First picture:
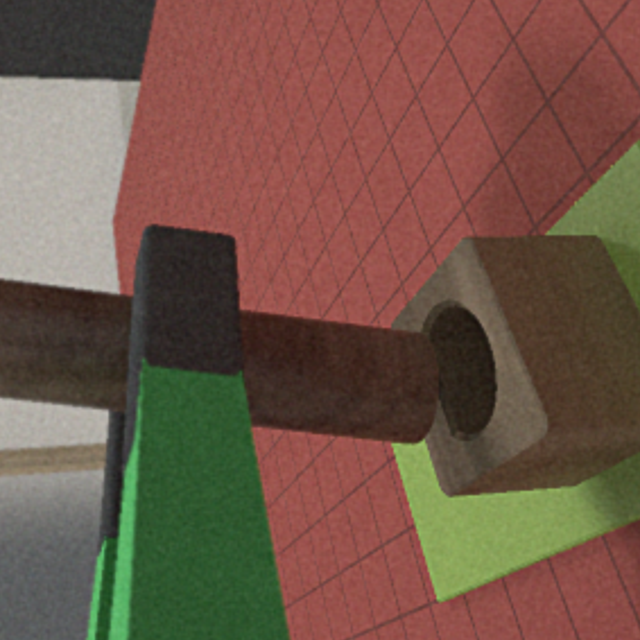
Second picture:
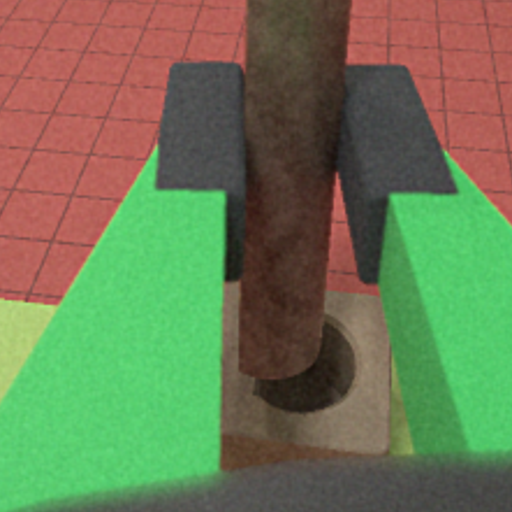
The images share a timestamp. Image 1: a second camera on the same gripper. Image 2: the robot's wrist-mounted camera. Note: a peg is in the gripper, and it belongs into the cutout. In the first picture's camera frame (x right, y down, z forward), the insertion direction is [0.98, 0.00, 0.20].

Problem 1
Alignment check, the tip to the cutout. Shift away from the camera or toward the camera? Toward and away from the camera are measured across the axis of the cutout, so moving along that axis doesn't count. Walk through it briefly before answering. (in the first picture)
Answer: The first picture: tip at (413, 387), cutout at (454, 369)
The second picture: tip at (268, 339), cutout at (299, 357)
Let g be the gap along the axis, d the offset away from the first picture's camera, and s the offset downward in the first picture
s ≈ 2.5 mm
In the first picture it looks 6.6 mm out along the axis: 0.85 g + 0.52 d - 0.01 s = 6.6
In the second picture it looks -5.3 mm across the axis (right is positive): -0.91 d - 0.41 s = -5.3
Solving: g = 4.9 mm, d = 4.7 mm
So: Toward

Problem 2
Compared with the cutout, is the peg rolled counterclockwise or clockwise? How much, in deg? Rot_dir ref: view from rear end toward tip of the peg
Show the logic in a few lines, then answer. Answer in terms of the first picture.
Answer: Across its tip, its midline runs from (402, 341) to (425, 437)
Matched to the cutout, that would run from (405, 337) to (421, 441)
So it's rolled about 9° counterclockwise
So: 9° counterclockwise

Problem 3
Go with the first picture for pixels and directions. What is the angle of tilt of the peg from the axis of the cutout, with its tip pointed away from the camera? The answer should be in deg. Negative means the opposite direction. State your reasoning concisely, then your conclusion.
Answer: If it were straight, the peg would be seen about 61° from end-on
It's seen about 65° from end-on
Its rear end leans 65 - 61 = 4° away from the camera, so its tip points toward the camera
So: -4

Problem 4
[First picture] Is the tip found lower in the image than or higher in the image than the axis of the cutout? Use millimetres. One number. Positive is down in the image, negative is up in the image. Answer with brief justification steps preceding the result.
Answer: Tip at (413, 387), cutout at (454, 369)
Gap along the axis ≈ 4.8 mm
Pushed straight in, it lands at (440, 385)
Its miss has a component of 16.1 px down in the image
Scale that way ≈ 6.53 px/mm
Offset = 16.1 / 6.53 = 2.5 mm
So: 2.5
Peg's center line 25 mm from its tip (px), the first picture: (261, 369)
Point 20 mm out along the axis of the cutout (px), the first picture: (334, 374)
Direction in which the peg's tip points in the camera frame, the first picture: [0.98, 0.14, 0.10]
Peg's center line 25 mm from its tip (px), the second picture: (274, 217)
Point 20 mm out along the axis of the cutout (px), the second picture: (303, 281)
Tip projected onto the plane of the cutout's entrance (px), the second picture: (267, 356)
